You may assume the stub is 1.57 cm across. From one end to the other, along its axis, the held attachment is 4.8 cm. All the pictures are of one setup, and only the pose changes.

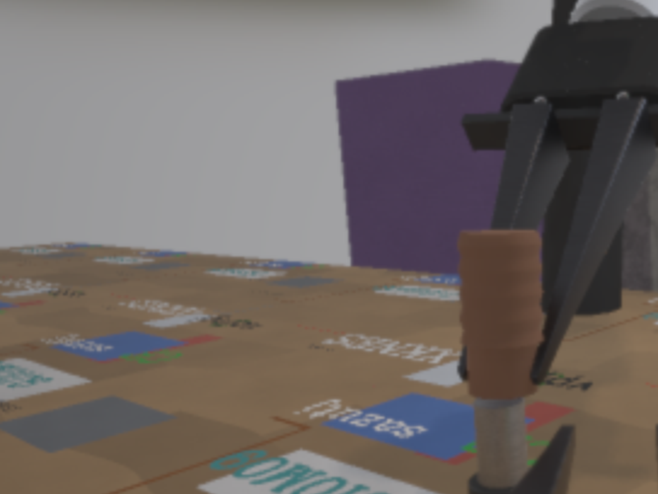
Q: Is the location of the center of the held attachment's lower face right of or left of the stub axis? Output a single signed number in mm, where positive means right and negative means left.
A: 1.6
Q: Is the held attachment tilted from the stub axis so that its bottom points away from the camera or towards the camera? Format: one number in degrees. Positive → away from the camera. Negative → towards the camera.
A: -3
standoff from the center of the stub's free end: 4.1 mm

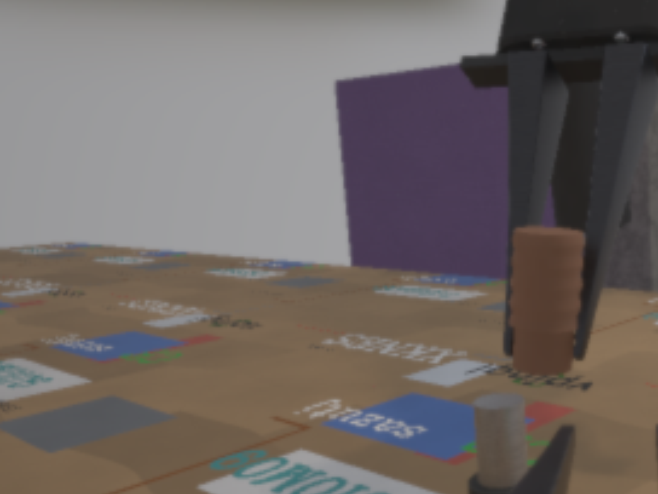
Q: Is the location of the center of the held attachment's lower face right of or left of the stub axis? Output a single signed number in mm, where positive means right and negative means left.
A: 14.9
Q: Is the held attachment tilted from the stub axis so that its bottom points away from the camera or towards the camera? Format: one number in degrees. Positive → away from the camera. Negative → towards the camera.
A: 2
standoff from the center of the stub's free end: 1.1 mm
